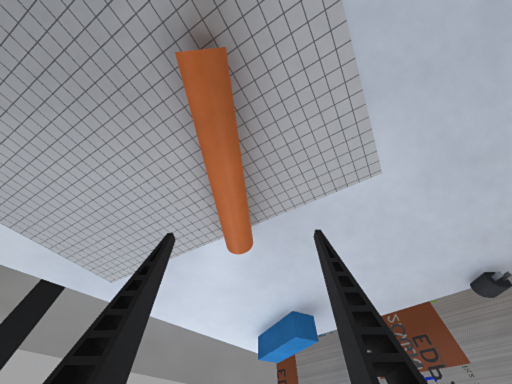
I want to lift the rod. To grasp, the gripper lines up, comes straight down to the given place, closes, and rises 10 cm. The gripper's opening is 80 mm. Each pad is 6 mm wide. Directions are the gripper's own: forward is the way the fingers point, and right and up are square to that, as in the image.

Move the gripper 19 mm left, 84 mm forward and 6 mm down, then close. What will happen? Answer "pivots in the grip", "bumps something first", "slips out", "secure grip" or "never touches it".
secure grip

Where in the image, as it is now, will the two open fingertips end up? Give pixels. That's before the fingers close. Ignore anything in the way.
[186, 171] and [272, 169]
